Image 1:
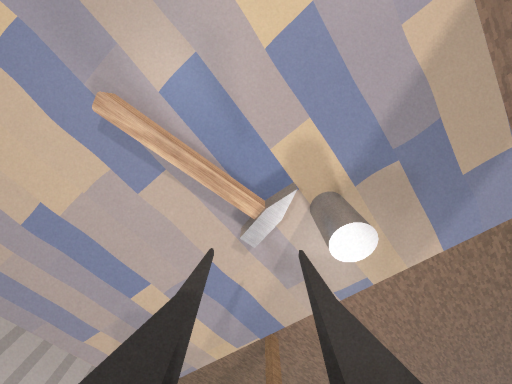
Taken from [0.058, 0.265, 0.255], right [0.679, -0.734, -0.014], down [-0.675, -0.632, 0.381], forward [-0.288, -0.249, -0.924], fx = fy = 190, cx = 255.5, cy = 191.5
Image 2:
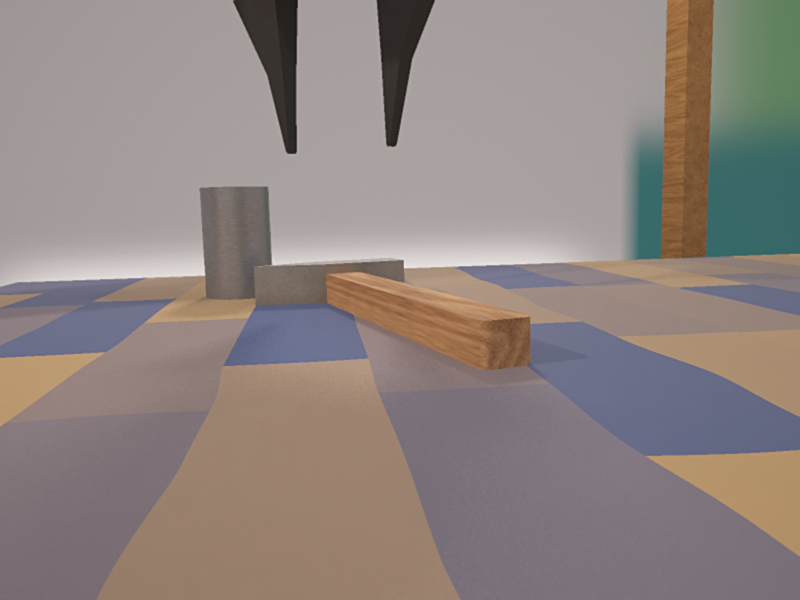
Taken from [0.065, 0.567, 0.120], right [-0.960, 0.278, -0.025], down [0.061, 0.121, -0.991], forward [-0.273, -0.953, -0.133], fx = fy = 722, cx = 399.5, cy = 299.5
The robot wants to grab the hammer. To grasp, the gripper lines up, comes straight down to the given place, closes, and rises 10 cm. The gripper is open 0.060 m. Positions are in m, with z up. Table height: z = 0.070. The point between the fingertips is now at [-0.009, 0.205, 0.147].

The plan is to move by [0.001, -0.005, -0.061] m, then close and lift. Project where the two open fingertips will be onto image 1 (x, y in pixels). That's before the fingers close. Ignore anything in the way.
[231, 212] and [291, 213]

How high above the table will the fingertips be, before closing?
0.016 m

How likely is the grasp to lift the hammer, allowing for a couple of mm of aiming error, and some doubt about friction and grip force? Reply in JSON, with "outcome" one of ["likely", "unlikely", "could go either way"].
{"outcome": "could go either way"}

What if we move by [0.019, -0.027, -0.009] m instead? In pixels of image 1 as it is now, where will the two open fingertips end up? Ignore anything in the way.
[259, 247] and [339, 249]

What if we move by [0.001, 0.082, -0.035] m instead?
[140, 160] and [218, 162]

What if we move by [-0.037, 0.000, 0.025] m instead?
[170, 311] and [263, 313]

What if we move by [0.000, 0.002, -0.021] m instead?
[217, 232] and [292, 234]
